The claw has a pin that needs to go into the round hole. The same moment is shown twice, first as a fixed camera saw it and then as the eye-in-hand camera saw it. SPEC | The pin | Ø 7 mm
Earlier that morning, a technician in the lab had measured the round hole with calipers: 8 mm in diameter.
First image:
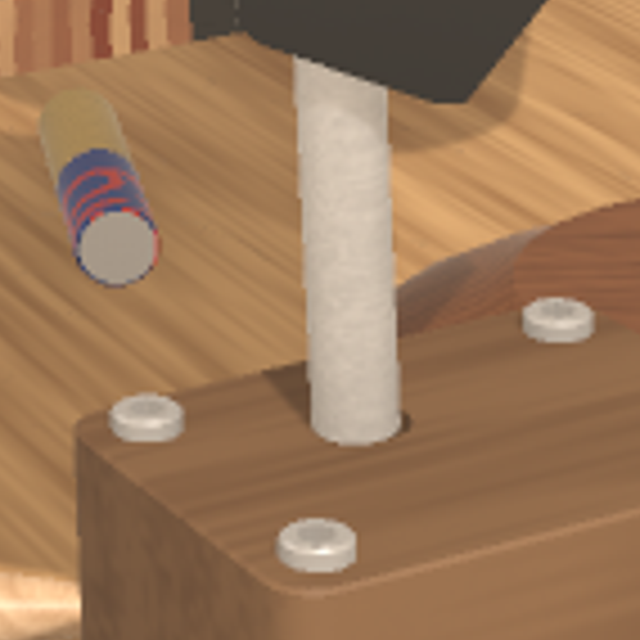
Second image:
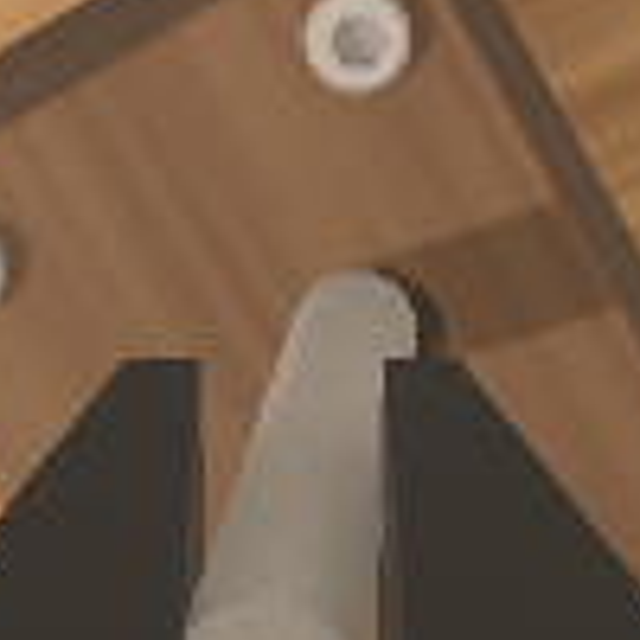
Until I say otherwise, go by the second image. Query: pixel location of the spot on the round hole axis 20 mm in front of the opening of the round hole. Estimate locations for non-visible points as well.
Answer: x=372, y=442

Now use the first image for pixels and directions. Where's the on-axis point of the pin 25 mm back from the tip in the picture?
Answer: x=343, y=139

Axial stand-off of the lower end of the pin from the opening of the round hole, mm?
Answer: 0.3 mm

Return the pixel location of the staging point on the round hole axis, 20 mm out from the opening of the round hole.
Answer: x=358, y=191

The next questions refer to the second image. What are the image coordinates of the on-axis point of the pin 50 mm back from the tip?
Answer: x=279, y=621

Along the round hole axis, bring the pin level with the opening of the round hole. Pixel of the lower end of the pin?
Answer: x=355, y=329

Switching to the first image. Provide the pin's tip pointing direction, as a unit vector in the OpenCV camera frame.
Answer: [0.10, 0.94, 0.33]

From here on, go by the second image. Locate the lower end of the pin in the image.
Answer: x=355, y=331

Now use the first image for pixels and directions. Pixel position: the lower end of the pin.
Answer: x=356, y=424

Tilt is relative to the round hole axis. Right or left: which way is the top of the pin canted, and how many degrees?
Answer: Left, 2 degrees

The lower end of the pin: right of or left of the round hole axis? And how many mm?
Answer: left, 0.4 mm

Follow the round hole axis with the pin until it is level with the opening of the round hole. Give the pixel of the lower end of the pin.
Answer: x=356, y=427

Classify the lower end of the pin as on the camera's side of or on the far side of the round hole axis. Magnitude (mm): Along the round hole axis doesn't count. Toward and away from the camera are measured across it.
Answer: camera's side, 1.2 mm

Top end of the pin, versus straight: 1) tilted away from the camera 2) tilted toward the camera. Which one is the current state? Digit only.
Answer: 2

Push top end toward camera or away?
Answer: away

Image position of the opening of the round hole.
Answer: x=361, y=421

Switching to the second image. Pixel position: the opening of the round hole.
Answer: x=375, y=337

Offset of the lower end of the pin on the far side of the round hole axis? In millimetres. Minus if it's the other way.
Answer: -0.4

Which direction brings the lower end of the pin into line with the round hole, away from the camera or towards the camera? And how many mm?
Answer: away, 0.4 mm

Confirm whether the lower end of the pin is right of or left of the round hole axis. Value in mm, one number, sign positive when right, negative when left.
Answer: -1.2

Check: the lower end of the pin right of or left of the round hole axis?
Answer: left
